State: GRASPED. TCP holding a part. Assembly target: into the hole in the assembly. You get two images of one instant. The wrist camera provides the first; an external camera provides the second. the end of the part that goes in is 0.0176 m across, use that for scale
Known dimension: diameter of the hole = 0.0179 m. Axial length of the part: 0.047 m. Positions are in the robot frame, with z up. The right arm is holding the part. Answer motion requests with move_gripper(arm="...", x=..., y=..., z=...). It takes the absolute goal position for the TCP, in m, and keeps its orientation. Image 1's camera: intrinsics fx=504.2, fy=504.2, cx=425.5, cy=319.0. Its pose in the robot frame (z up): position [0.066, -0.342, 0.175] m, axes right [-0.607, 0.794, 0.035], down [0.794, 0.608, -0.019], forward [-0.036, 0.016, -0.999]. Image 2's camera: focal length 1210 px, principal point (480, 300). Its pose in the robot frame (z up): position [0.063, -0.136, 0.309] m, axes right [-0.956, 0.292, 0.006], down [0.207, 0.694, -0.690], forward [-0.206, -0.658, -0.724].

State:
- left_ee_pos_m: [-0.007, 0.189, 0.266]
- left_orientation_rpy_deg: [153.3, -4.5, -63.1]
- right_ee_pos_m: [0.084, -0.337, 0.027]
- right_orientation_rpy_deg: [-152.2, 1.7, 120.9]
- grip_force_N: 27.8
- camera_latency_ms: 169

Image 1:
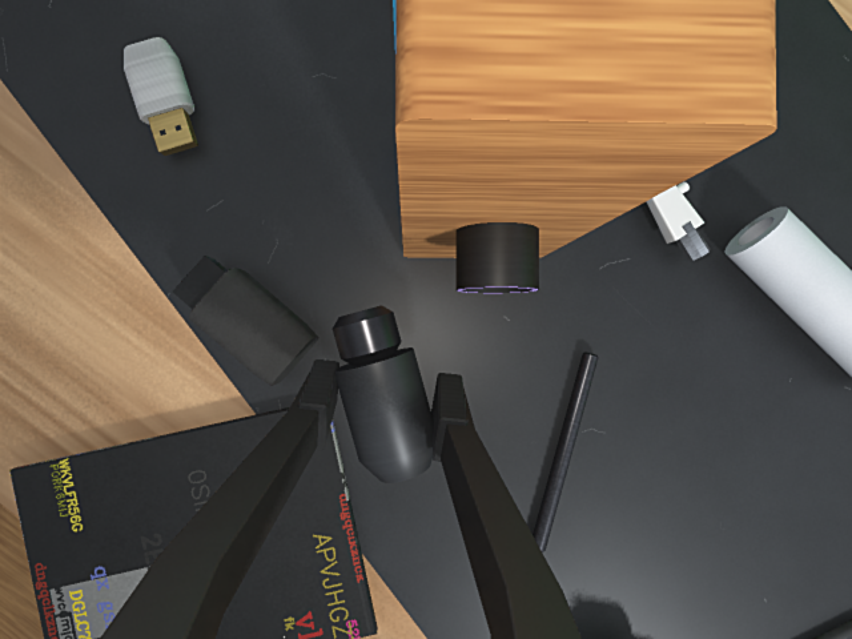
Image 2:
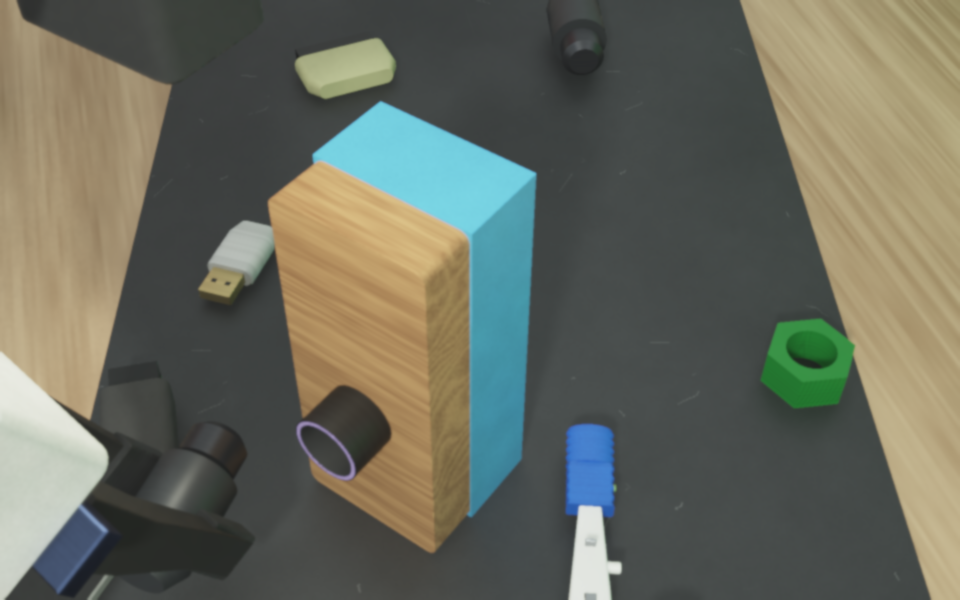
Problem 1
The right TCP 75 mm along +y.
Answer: move_gripper(arm="right", x=0.084, y=-0.262, z=0.027)
